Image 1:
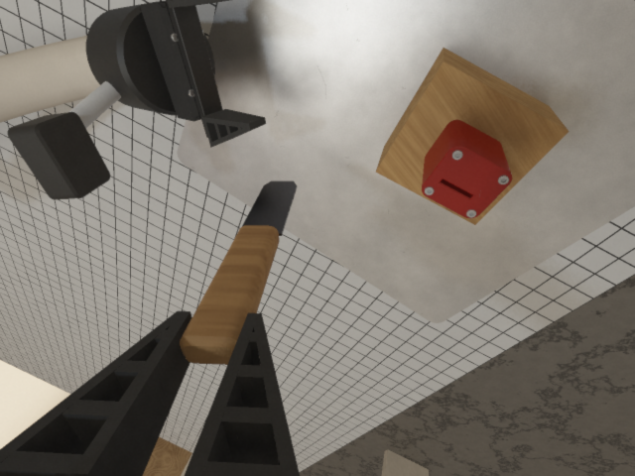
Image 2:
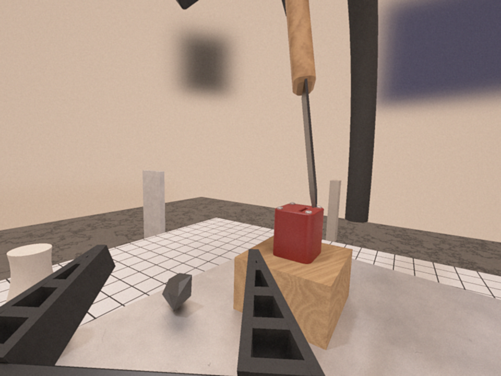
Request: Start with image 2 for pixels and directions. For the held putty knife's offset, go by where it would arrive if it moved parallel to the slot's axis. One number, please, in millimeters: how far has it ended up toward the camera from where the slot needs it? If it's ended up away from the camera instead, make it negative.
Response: +107.8 mm

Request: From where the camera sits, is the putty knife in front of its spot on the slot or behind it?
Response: in front

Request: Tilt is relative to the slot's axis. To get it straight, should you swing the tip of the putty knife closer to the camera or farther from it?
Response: farther

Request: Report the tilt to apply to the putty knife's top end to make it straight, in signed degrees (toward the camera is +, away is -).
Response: +11.8°

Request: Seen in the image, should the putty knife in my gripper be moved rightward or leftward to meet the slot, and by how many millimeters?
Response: Leftward, 6.9 mm

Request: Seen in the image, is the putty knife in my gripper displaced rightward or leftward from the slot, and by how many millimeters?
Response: Rightward, 6.9 mm

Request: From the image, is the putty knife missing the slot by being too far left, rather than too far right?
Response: No

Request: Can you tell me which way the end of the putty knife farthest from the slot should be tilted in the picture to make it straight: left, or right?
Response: Right
